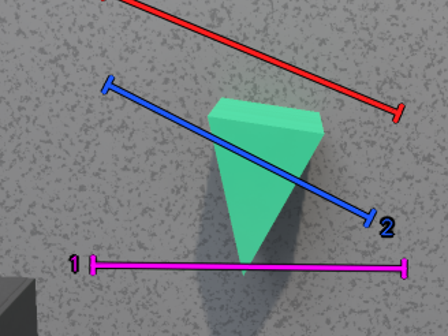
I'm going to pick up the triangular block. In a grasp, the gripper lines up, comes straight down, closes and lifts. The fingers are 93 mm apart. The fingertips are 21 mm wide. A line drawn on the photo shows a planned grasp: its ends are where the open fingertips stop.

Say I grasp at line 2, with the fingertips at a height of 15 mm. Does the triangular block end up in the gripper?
Yes
